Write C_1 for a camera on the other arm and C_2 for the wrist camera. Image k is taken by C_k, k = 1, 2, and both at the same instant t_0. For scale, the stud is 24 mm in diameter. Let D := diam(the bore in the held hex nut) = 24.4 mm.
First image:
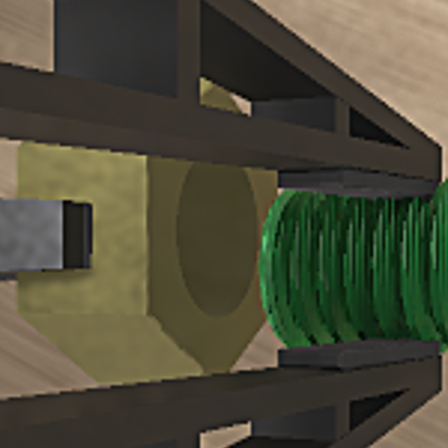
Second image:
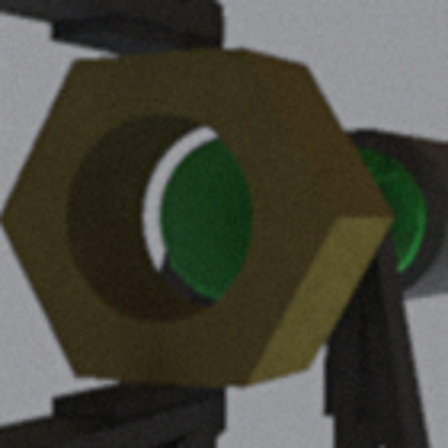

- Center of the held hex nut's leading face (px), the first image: (219, 232)
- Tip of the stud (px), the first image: (294, 267)
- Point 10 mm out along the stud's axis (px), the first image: (230, 267)
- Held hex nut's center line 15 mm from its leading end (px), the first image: (129, 233)
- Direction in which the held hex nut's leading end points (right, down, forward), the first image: [0.93, 0.00, -0.36]
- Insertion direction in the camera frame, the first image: [0.93, 0.00, -0.36]
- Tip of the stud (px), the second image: (230, 217)
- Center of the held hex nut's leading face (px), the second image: (228, 217)
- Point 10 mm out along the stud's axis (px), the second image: (198, 217)
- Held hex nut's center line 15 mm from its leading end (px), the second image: (176, 218)
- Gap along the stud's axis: 11.6 mm
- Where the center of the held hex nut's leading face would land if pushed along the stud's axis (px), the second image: (263, 217)
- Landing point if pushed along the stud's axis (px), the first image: (293, 231)
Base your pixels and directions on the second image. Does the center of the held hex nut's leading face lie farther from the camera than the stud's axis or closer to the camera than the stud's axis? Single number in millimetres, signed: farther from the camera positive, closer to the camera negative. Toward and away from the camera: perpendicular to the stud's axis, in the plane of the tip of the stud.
-5.0
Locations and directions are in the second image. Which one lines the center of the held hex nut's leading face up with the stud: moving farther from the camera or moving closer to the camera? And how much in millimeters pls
5.0 mm farther
